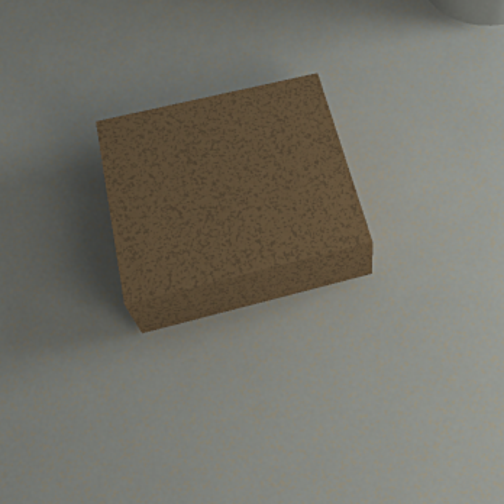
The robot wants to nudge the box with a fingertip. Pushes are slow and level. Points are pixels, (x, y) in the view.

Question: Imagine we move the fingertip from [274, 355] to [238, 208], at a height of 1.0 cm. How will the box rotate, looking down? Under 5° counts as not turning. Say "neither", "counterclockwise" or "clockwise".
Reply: neither
